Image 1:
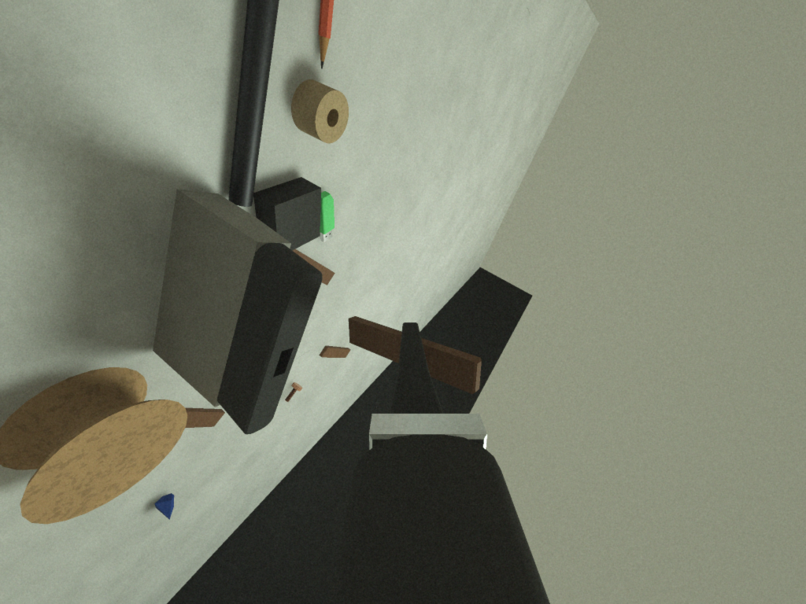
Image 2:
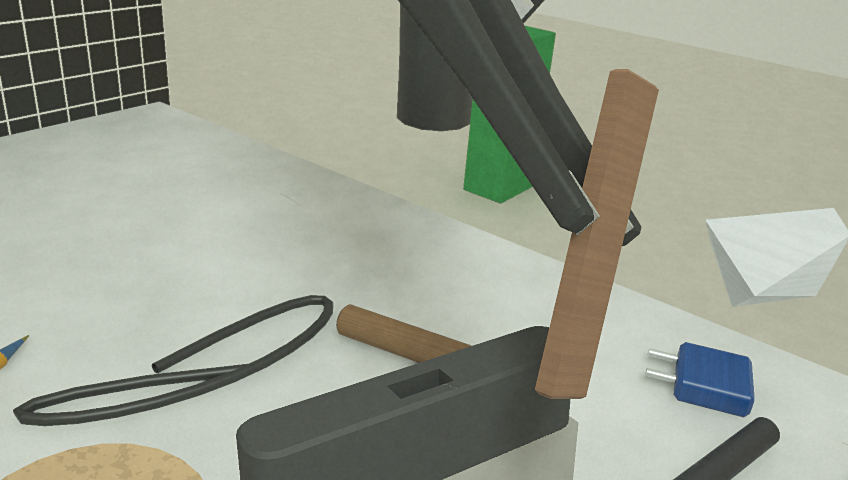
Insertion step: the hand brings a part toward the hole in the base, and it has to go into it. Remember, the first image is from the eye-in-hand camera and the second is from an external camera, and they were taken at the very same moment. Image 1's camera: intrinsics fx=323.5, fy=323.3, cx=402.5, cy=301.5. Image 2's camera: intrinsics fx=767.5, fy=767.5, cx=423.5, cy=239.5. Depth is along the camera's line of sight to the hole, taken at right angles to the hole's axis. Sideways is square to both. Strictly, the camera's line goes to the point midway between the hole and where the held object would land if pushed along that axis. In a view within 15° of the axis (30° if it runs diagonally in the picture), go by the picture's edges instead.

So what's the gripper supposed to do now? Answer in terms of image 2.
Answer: Swing the part's back end 10.6 degrees left and 21.7 degrees toward the camera, pivoting on its tip. Roll it 9.4 degrees clockwise, as seen from its back end. Move the part 40.0 mm left and 17.5 mm away from the camera. Then guide it straight in.
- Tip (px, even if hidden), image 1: (351, 329)
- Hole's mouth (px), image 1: (283, 362)
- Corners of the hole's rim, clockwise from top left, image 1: (281, 351), (293, 347), (284, 372), (272, 377)
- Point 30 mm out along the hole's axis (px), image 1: (318, 396)
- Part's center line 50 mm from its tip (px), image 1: (412, 352)
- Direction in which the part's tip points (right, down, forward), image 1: [-0.75, -0.19, 0.63]
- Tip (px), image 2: (560, 396)
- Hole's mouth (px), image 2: (420, 383)
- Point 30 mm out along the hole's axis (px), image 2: (421, 293)
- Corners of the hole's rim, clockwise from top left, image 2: (386, 385), (439, 368), (454, 380), (400, 398)
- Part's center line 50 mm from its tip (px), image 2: (602, 217)
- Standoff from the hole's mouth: 9.5 mm
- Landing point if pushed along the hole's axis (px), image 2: (557, 425)
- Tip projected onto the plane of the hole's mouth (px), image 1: (341, 320)
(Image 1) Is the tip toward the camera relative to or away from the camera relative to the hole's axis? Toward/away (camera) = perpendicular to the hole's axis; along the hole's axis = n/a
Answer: Away
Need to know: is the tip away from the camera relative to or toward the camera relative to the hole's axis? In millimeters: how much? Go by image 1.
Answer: Away, 16.5 mm
